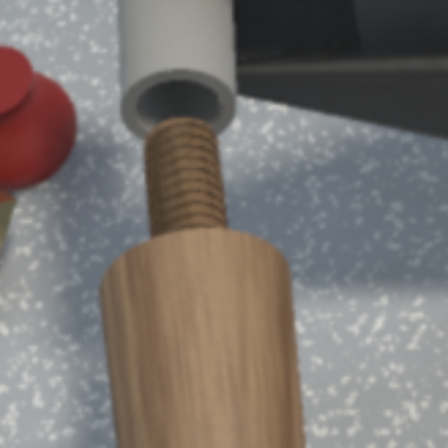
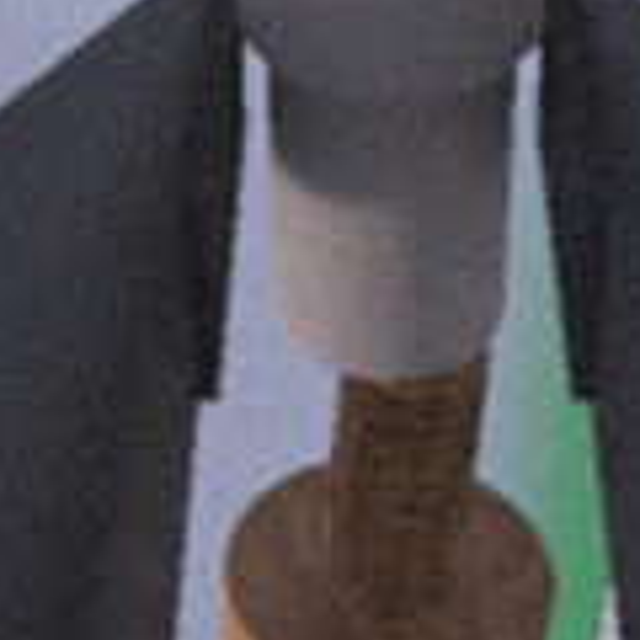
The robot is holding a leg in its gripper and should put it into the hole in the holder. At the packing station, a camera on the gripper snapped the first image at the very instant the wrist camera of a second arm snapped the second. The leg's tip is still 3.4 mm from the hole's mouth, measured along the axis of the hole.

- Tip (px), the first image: (180, 144)
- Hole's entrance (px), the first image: (178, 110)
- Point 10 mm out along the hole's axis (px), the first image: (180, 182)
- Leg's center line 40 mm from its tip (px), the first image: (209, 433)
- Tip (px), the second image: (417, 339)
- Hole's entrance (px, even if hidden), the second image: (390, 299)
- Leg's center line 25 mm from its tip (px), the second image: (386, 610)
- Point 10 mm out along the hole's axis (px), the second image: (389, 411)
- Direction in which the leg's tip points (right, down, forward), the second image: [0.08, -0.84, -0.54]
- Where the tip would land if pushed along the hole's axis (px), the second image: (418, 299)
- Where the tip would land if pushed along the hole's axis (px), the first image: (179, 119)

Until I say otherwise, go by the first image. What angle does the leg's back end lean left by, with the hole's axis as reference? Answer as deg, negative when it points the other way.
-3

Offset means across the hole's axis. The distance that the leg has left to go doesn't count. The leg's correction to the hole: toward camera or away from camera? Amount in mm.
Toward camera, 1.8 mm.

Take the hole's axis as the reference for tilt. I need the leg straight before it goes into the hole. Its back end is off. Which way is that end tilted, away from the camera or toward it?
Toward the camera.

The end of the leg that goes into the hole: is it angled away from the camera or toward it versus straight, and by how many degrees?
Away from the camera, 5°
